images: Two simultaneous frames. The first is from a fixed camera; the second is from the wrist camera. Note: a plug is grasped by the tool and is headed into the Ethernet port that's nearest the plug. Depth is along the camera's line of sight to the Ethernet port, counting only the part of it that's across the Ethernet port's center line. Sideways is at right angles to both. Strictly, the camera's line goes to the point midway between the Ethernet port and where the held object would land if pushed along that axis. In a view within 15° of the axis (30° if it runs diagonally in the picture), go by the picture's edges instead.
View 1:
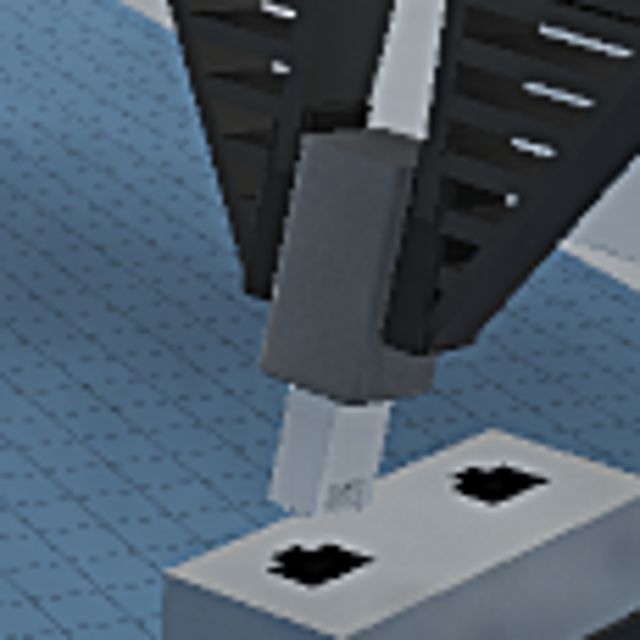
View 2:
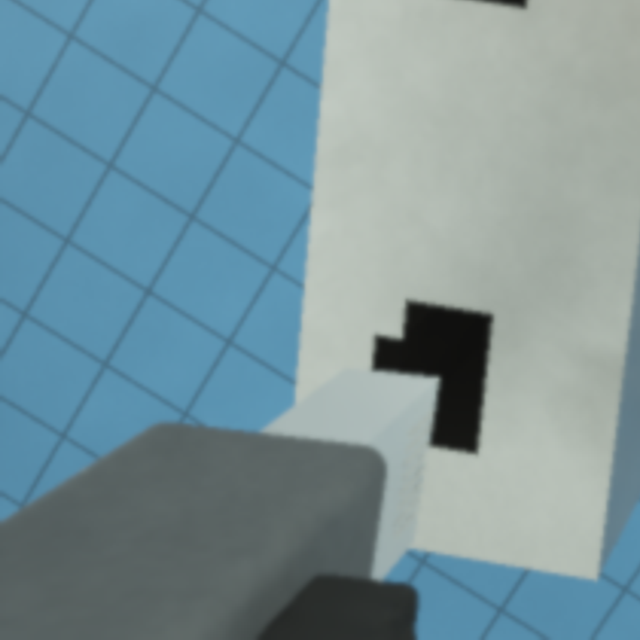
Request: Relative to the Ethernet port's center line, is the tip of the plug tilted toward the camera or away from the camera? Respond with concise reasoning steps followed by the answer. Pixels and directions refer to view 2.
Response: If it were straight, the plug would be seen about 43° from end-on
It's seen about 34° from end-on
Its rear end leans 43 - 34 = 9° toward the camera, so its tip points away from the camera
So: Away
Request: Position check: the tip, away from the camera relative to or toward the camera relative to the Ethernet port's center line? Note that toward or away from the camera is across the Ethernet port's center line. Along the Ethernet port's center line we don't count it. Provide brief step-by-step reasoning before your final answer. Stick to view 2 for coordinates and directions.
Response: View 2: tip at (381, 452), Ethernet port at (442, 377)
View 1: tip at (319, 504), Ethernet port at (321, 565)
Let g be the gap along the axis, d the offset away from view 2's camera, and s the offset to the right in view 2
s ≈ 0.6 mm
In view 2 it looks 5.8 mm out along the axis: 0.63 g + 0.77 d = 5.8
In view 1 it looks 7.1 mm out along the axis: 0.92 g - 0.13 d - 0.37 s = 7.1
Solving: g = 8.1 mm, d = 0.9 mm
So: Away
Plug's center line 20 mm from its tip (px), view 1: (352, 341)
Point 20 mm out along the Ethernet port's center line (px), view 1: (331, 406)
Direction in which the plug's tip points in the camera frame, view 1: [-0.16, 0.96, 0.24]
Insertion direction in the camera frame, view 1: [-0.02, 0.95, 0.31]
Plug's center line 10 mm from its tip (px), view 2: (300, 530)
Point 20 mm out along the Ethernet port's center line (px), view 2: (270, 558)
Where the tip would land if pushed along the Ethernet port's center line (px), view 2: (440, 390)
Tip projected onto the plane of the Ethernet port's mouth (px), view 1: (315, 567)
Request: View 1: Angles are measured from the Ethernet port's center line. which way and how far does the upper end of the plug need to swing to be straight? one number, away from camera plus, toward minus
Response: -5°
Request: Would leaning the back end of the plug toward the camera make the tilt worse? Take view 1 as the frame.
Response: No
